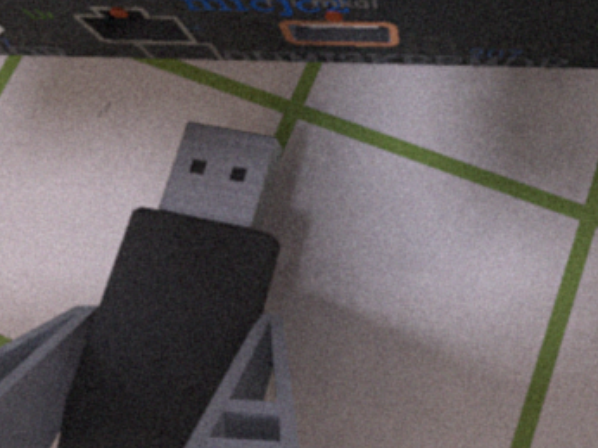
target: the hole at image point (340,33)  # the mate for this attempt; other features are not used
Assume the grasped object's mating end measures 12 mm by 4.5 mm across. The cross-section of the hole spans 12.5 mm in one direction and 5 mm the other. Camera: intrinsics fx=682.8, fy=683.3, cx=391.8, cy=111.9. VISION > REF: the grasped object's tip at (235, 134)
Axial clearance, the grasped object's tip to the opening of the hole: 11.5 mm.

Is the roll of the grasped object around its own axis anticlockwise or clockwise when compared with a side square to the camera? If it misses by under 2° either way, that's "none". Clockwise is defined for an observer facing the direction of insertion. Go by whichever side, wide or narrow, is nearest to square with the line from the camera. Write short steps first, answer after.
Across its tip, its midline runs from (192, 126) to (280, 142)
Square to the camera, that would run from (190, 121) to (280, 147)
So it's rolled about 20° anticlockwise
=> Anticlockwise
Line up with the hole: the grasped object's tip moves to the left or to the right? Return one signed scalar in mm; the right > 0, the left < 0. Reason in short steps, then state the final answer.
Tip at (235, 134), hole at (340, 33)
Gap along the axis ≈ 11.5 mm
Pushed straight in, it lands at (246, 52)
Its miss has a component of 91.4 px to the left
Scale that way ≈ 7.8 px/mm
Offset = 91.4 / 7.8 = 11.7 mm
=> 11.7
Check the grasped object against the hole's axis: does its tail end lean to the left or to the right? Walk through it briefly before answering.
Tip at (235, 134)
30 mm back along its center line: (161, 376)
If it were straight, that would be at (205, 381)
The difference has a component of 43.6 px to the left
At about 8.92 px/mm, that's 43.6 / 8.92 = 4.9 mm
Its tail end leans asin(4.9 / 30) = 9° that way, so its tip points to the right
=> Left
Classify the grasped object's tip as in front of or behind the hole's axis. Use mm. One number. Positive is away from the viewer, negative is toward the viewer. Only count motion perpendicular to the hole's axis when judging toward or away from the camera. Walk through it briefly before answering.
Tip at (235, 134), hole at (340, 33)
Gap along the axis ≈ 11.5 mm
Pushed straight in, it lands at (246, 52)
Its miss has a component of 29.6 px away from the viewer
Scale that way ≈ 3.0 px/mm
Offset = 29.6 / 3.0 = 9.9 mm
=> 9.9
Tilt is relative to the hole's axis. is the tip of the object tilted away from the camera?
yes
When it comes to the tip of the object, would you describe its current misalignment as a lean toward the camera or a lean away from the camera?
Away
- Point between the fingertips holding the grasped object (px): (181, 331)
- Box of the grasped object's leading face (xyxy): [186, 120, 283, 148]
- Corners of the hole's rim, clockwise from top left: (286, 24), (388, 26), (391, 42), (294, 40)
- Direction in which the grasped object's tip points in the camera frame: [0.20, -0.91, 0.36]
